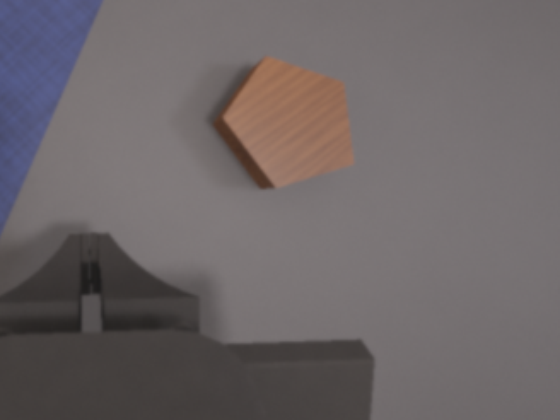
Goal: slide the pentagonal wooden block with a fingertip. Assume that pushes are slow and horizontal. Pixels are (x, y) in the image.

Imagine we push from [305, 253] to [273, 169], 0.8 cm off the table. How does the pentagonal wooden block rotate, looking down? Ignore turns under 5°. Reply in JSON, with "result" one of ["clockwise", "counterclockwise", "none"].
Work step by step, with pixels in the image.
In the image, it goes mostly up.
The center of mass is at [283, 123].
The push's line passes left of the center of mass.
Pushing up, left of the center of mass, turns it clockwise.
Answer: {"result": "clockwise"}
